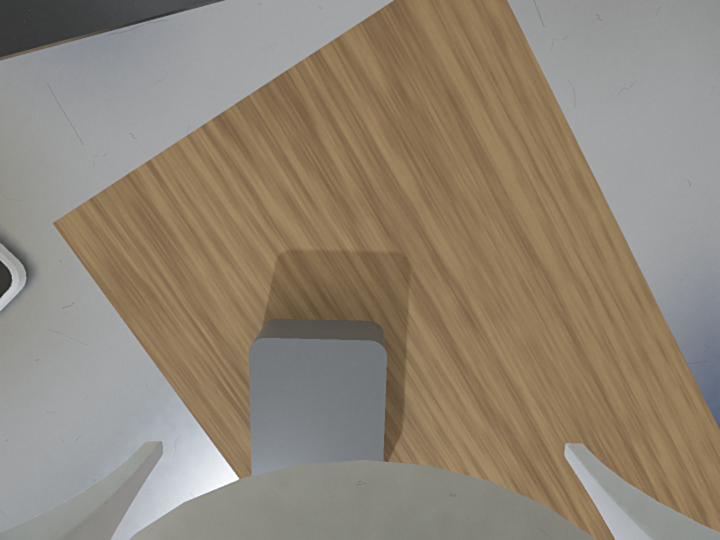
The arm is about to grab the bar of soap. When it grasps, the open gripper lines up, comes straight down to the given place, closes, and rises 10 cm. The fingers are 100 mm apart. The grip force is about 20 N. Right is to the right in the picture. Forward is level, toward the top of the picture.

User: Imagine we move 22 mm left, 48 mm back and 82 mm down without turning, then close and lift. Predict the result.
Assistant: The fingers miss it, and close on air.

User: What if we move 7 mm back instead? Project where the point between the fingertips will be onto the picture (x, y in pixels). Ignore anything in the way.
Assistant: [363, 473]

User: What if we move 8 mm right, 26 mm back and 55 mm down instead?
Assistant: [385, 428]
